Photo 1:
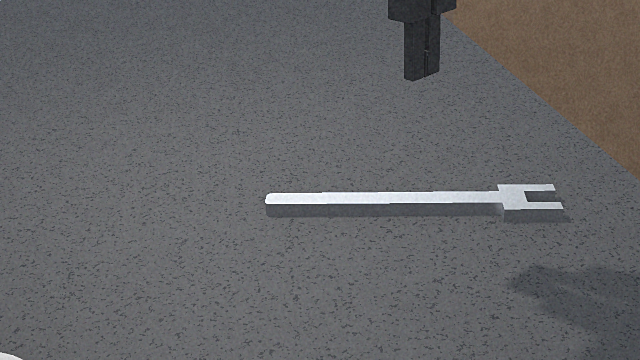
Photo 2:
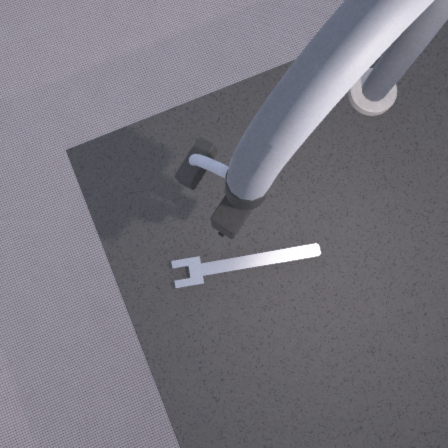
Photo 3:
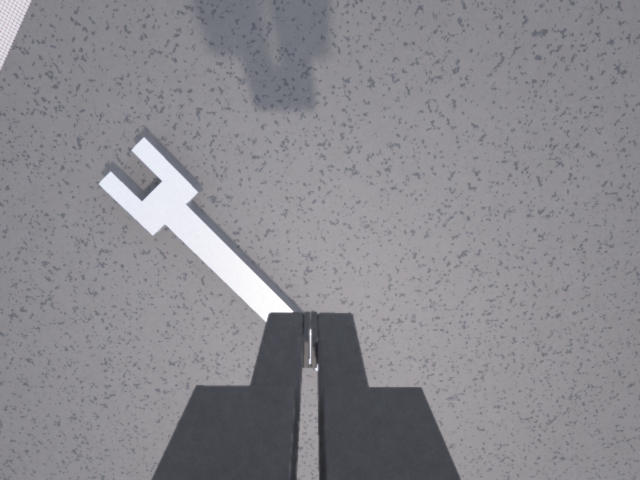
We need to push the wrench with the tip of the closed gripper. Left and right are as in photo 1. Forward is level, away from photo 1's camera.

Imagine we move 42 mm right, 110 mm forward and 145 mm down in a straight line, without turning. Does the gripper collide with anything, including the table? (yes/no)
no
